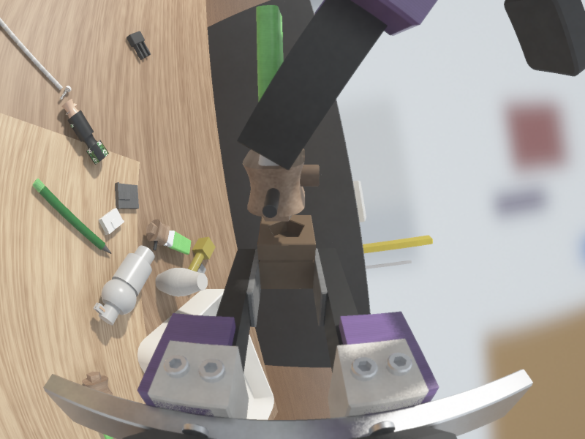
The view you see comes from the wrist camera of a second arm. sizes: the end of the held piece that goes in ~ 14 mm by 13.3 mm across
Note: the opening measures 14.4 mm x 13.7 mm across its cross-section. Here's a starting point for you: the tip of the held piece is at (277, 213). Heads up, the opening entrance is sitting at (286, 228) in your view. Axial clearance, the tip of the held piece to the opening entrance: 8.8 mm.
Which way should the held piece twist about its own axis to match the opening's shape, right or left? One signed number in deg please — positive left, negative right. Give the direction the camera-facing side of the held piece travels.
-3

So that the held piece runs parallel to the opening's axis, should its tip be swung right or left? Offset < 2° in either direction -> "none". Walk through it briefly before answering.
Tip at (277, 213)
50 mm back along its center line: (271, 72)
If it were straight, that would be at (276, 72)
The difference has a component of 4.2 px left
At about 3.25 px/mm, that's 4.2 / 3.25 = 1.3 mm
Its rear end leans asin(1.3 / 50) = 1° that way, so its tip points right
Final answer: none

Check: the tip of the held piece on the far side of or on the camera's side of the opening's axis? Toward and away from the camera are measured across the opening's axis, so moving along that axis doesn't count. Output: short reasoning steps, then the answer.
Tip at (277, 213), opening at (286, 228)
Gap along the axis ≈ 8.8 mm
Pushed straight in, it lands at (278, 233)
Its miss has a component of 4.8 px towards the camera
Scale that way ≈ 1.36 px/mm
Offset = 4.8 / 1.36 = 3.5 mm
Final answer: Camera's side

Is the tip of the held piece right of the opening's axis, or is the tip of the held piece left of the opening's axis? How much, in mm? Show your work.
Tip at (277, 213), opening at (286, 228)
Gap along the axis ≈ 8.8 mm
Pushed straight in, it lands at (278, 233)
Its miss has a component of 8.1 px left
Scale that way ≈ 2.54 px/mm
Offset = 8.1 / 2.54 = 3.2 mm
Final answer: Left, 3.2 mm

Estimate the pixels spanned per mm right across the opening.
2.5

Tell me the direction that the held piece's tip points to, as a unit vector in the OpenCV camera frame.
[0.02, 0.85, 0.52]

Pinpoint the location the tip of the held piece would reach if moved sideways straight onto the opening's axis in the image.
(286, 208)
